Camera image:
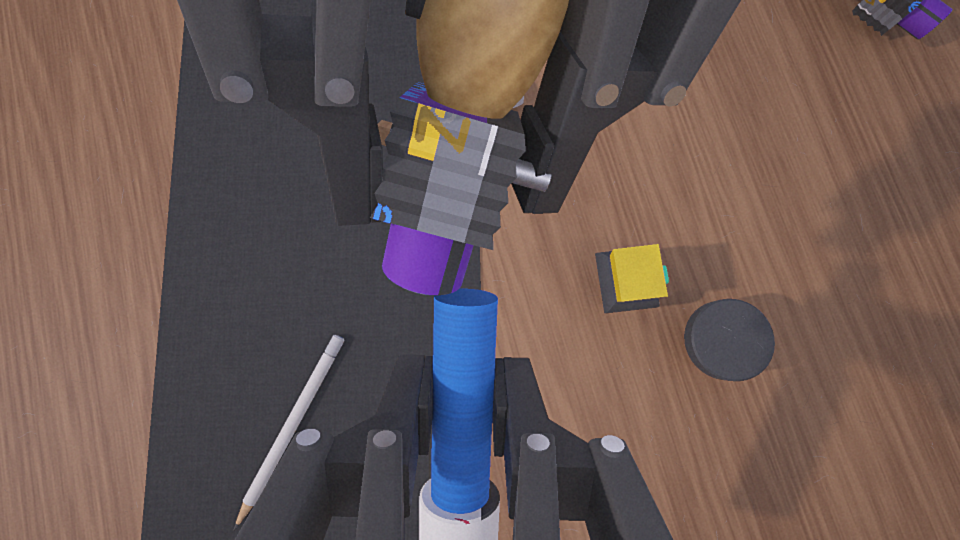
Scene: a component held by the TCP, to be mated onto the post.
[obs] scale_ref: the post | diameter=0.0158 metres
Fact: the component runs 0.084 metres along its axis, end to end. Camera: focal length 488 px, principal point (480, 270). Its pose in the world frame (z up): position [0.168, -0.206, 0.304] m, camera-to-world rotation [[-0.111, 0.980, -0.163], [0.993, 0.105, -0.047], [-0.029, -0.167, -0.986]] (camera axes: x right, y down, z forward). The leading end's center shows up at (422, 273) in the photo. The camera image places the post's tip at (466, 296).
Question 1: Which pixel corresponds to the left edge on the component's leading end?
(382, 264)

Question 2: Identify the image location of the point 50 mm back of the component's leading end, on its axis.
(475, 67)

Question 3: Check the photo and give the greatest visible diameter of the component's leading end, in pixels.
82 px

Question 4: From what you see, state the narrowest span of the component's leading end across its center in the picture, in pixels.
39 px

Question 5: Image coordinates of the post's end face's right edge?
(497, 297)

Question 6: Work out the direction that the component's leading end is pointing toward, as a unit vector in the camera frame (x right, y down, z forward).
[-0.27, 0.85, 0.45]

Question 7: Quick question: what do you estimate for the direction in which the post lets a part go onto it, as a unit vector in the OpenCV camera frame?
[-0.04, 0.97, 0.22]

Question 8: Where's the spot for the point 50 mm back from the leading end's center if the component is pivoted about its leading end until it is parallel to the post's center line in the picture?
(424, 60)

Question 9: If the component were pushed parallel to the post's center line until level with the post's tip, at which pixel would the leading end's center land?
(422, 292)

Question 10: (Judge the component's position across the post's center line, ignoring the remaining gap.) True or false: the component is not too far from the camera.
False

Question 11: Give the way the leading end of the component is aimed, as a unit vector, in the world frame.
[0.79, -0.20, -0.57]

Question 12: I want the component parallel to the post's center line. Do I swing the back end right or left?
Left

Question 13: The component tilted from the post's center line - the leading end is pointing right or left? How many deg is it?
Left, 13 deg

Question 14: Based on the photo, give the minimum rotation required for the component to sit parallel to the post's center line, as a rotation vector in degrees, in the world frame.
[6, -13, 13]

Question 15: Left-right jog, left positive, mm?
-11 mm

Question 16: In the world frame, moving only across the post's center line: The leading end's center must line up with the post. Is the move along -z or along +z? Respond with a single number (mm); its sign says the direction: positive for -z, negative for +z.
-2

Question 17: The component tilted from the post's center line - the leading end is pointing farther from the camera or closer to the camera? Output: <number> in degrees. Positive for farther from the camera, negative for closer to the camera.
+16

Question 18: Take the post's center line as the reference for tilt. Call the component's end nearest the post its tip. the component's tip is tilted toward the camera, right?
no

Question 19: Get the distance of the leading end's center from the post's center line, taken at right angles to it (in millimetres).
12 mm
